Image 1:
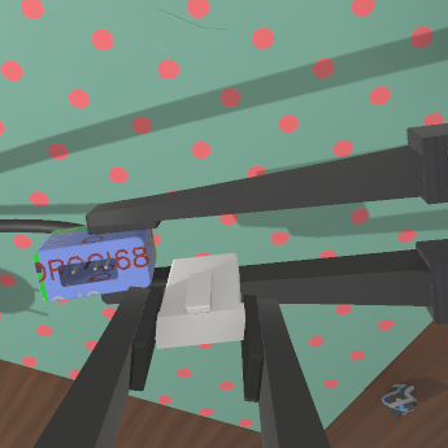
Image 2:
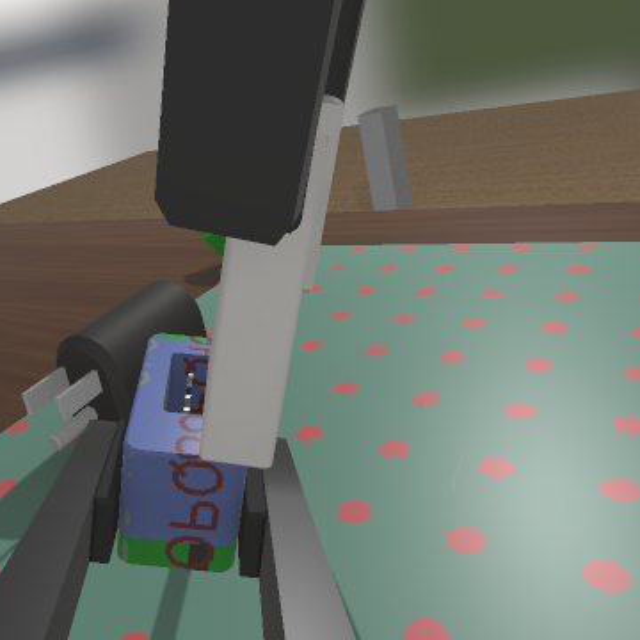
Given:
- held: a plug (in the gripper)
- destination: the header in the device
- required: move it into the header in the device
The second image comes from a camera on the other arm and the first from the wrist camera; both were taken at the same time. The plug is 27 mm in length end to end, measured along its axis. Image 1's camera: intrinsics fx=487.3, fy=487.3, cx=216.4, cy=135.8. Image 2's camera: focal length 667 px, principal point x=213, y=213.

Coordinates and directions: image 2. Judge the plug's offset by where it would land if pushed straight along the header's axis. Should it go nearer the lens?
No
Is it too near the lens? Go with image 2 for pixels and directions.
Yes
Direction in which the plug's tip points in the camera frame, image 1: [0.02, -0.14, 0.99]
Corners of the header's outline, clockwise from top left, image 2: x=172, y=352, x=213, y=356, x=210, y=416, x=162, y=411
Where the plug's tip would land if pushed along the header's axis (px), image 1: x=205, y=239
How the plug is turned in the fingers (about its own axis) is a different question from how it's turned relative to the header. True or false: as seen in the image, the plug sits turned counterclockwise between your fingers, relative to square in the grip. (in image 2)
True
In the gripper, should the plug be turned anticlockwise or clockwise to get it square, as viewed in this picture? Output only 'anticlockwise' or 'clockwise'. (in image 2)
clockwise
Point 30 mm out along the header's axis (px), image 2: x=210, y=170
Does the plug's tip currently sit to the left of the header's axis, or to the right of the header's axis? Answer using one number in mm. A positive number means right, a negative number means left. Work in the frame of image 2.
5.2
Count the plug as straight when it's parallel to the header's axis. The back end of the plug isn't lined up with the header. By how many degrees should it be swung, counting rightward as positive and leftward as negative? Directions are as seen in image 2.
-2°
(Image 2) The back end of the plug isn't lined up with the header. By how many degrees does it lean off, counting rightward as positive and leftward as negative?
+2°
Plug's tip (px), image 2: x=235, y=413
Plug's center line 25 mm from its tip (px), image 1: x=200, y=322
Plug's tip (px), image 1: x=206, y=266
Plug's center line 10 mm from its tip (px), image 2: x=252, y=303
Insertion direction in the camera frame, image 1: [-0.03, -0.17, 0.98]
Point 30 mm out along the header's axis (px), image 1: x=54, y=336
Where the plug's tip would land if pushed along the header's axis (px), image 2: x=216, y=571
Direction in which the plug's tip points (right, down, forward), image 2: [-0.13, 0.96, 0.24]
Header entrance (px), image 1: x=88, y=272
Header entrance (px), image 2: x=189, y=381
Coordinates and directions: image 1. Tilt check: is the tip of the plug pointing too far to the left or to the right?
right
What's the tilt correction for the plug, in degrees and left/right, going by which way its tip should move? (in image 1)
3° left
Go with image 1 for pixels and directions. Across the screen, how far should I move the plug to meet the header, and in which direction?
28.0 mm to the left
